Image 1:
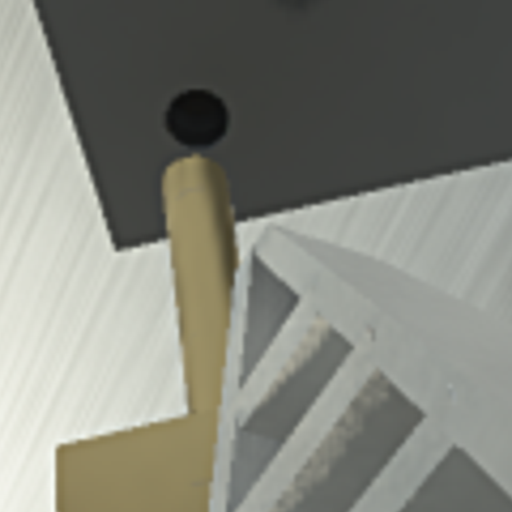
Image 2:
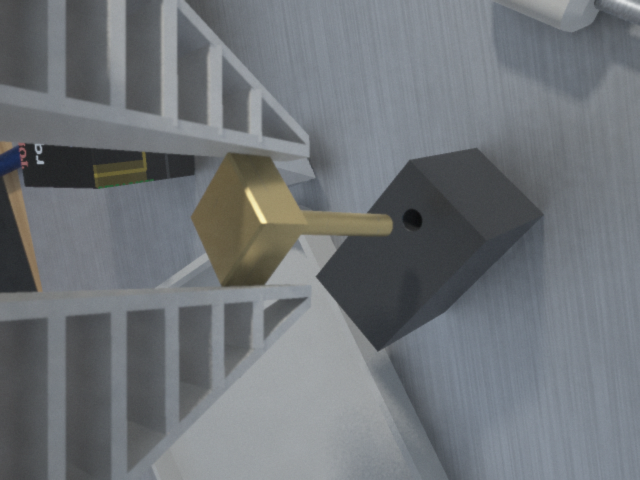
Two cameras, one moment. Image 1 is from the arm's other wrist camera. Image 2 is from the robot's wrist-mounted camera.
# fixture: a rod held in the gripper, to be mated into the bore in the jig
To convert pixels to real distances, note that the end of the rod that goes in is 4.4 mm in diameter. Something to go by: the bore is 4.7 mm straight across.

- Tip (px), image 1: [194, 182]
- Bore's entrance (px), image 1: [197, 119]
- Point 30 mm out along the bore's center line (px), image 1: [192, 300]
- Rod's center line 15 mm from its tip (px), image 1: [215, 332]
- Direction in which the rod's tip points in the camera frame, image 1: [0.00, -0.72, 0.69]
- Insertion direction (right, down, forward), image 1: [0.11, -0.52, 0.85]
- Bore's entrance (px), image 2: [412, 220]
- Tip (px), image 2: [384, 225]
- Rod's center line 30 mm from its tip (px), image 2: [261, 221]
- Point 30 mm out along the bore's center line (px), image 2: [328, 247]
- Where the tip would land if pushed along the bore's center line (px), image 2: [410, 217]
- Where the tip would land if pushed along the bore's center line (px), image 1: [196, 128]

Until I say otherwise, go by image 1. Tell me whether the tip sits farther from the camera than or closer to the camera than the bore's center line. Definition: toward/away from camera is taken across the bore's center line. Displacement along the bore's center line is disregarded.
Farther

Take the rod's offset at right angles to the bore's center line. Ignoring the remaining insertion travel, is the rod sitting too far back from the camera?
Yes.

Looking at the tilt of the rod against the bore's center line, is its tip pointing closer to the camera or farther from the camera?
Closer

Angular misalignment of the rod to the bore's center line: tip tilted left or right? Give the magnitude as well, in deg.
Left, 6°

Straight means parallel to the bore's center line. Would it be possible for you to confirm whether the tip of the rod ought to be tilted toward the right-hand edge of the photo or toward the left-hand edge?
It ought to be tilted toward the right-hand edge.

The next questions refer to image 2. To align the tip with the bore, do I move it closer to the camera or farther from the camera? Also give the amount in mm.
0.0 mm

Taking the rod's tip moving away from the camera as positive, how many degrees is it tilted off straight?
-9°

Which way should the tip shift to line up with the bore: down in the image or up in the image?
Down

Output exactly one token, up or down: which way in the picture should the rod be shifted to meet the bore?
down
